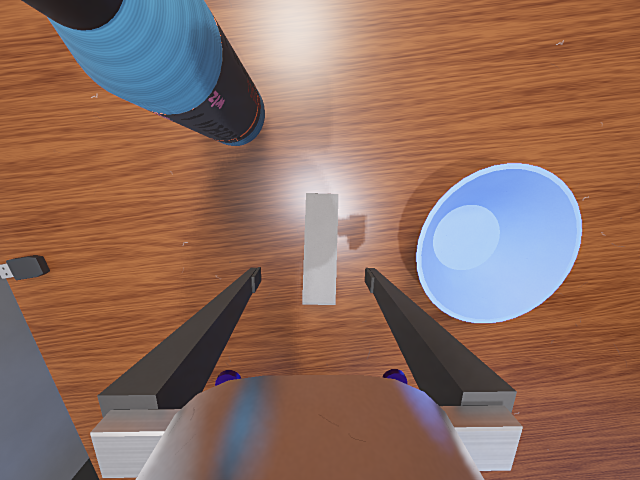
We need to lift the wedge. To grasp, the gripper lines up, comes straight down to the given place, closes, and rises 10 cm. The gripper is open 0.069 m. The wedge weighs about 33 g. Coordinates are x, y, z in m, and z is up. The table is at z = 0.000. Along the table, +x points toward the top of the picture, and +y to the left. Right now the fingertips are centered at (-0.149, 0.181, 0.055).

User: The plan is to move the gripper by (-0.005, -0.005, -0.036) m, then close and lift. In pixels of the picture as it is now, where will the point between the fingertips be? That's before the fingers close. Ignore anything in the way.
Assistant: (319, 263)

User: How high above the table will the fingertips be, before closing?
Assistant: 0.018 m

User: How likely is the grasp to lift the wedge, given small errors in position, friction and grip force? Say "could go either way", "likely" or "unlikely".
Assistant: could go either way

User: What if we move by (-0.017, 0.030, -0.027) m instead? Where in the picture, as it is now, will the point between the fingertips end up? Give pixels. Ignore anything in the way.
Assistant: (275, 281)

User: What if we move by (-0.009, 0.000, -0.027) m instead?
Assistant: (313, 272)

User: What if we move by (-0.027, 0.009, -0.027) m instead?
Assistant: (302, 292)

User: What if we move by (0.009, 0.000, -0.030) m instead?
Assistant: (313, 248)

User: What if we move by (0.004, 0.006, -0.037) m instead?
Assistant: (305, 252)

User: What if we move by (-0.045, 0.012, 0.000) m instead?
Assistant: (297, 333)

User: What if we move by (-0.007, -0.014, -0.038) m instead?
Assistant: (330, 264)

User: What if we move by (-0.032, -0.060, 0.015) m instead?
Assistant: (407, 328)
